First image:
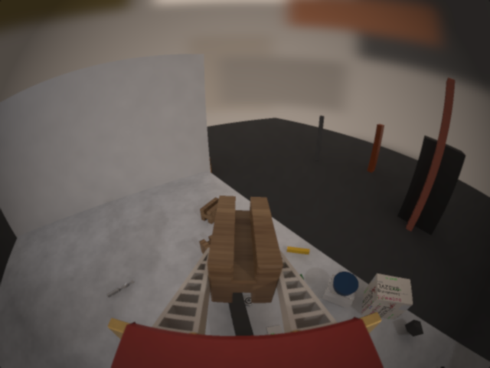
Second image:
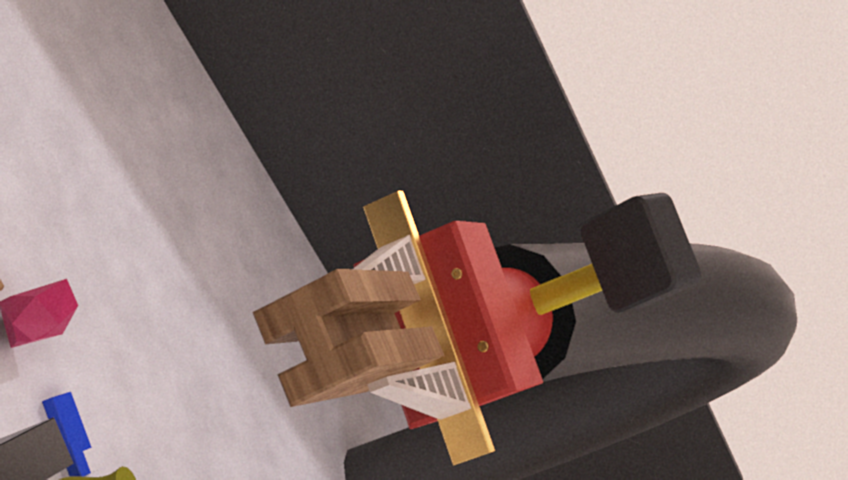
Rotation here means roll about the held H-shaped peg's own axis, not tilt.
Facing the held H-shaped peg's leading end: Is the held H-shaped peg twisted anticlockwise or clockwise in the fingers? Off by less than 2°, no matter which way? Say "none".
anticlockwise

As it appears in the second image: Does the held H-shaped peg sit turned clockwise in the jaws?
no

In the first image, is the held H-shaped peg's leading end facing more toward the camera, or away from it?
away

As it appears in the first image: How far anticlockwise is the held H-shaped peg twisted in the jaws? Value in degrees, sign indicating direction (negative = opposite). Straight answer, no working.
-4
